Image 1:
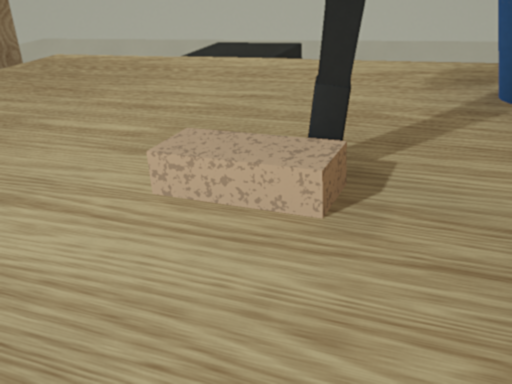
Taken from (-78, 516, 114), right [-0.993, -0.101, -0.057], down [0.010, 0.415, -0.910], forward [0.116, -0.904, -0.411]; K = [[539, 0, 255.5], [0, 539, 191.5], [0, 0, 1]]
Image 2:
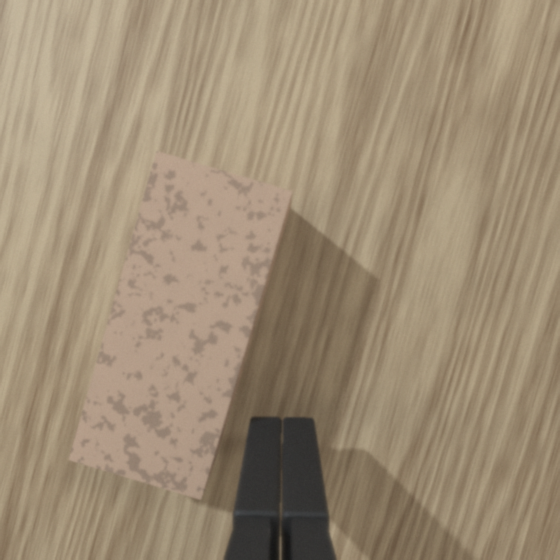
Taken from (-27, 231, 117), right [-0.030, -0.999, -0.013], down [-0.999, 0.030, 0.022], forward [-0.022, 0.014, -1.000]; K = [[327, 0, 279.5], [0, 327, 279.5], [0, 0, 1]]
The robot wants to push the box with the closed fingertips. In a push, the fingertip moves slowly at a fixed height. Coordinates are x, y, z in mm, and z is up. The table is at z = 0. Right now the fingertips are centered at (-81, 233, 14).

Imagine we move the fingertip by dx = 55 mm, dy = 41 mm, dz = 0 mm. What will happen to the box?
It slides, and turns clockwise by about 20° (seen from above).
